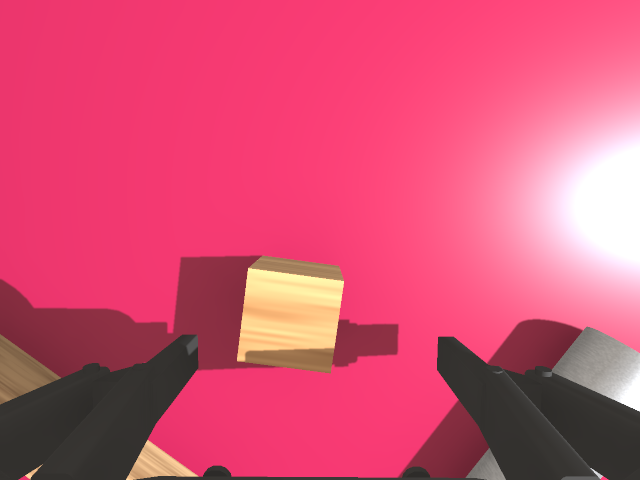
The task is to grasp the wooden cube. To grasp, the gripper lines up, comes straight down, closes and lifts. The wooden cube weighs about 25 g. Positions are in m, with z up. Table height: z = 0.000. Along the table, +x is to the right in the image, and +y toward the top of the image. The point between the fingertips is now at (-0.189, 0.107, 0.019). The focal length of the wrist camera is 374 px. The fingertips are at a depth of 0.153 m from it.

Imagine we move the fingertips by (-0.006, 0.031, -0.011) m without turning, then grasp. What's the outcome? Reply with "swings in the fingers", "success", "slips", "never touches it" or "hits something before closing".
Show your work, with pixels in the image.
Open fingertips: (190, 273) and (418, 274)
Their height above the table: 0.008 m
Way in: clear.
The fingers overlap it by 0.027 m from their tips.
Width at the pads: 0.035 m
Once gripped, the pads press on it head-on.
Weight: about 25 g
Center of mass: (293, 308), 0.014 m horizontally from the middle of where it's gripped
The pads can hold that.
Answer: success
